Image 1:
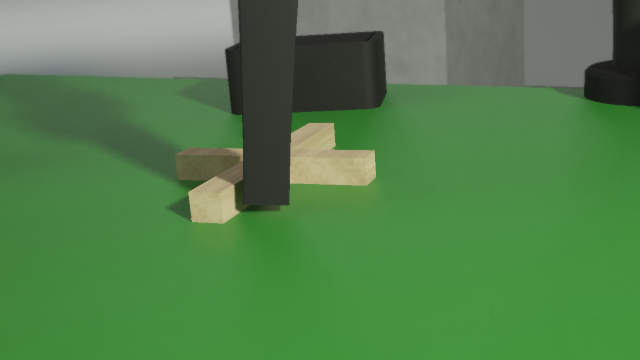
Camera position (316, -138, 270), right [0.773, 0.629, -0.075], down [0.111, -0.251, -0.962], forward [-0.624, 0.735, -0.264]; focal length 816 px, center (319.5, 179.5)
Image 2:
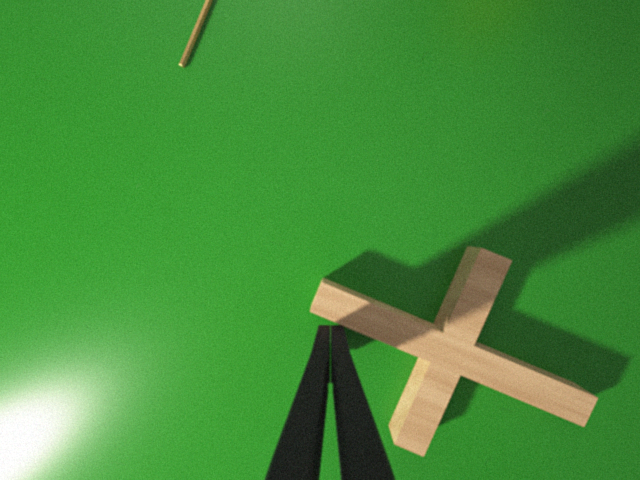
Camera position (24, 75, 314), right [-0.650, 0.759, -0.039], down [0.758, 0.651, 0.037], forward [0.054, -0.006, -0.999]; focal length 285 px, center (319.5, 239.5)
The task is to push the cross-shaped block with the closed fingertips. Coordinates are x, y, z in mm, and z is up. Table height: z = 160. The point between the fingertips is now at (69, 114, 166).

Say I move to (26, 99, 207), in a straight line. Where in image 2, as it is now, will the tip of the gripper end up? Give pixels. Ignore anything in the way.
(377, 275)

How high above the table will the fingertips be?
47 mm

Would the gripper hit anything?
Yes
